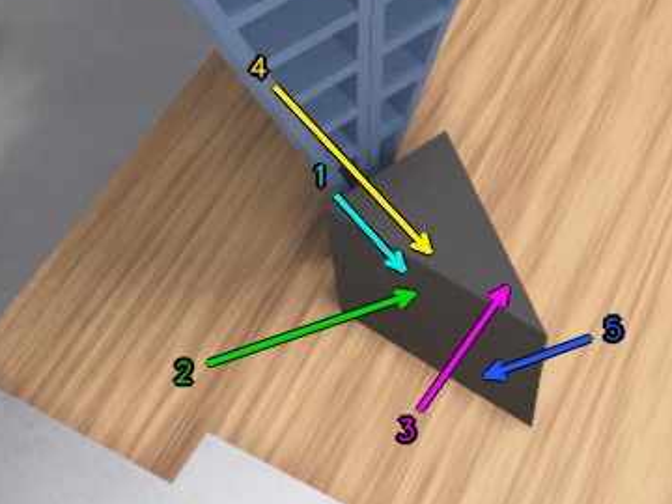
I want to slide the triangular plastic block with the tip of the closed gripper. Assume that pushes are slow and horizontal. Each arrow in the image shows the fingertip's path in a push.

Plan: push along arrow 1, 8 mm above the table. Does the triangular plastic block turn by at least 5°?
No
